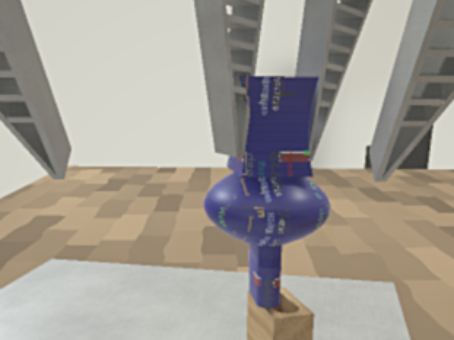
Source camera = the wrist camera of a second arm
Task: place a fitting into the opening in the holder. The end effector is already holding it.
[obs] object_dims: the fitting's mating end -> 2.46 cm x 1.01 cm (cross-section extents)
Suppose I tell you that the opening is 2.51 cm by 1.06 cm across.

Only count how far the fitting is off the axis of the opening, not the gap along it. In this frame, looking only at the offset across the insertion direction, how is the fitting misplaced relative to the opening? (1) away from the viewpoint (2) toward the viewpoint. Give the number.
2

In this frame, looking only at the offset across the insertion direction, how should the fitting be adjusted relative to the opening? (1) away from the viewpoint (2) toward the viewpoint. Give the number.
1

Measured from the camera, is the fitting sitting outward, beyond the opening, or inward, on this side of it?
Inward

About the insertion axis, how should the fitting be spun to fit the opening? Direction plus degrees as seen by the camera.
CCW 7°

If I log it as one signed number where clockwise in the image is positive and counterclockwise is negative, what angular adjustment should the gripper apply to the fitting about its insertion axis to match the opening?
-7°

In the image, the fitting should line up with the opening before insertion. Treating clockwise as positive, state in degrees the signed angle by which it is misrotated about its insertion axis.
+7°

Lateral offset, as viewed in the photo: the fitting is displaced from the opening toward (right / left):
Left

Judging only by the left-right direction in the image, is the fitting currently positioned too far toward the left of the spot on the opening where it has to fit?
Yes

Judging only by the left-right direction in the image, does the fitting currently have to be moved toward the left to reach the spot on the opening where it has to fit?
No

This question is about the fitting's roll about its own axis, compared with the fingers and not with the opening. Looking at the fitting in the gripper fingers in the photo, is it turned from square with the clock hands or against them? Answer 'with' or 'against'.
with

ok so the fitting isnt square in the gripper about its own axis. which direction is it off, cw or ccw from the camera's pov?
cw

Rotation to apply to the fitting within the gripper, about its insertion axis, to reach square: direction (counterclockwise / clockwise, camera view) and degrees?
counterclockwise, 30°
